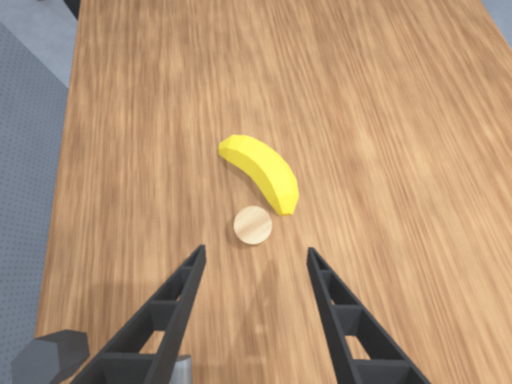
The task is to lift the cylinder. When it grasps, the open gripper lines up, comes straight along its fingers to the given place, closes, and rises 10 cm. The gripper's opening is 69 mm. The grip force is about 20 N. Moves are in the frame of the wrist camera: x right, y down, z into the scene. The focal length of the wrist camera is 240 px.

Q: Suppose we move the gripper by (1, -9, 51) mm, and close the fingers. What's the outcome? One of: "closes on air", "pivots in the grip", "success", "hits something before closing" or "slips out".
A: success

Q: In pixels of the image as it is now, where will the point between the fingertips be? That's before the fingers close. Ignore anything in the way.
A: (257, 229)

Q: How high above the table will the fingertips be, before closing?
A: 11 mm
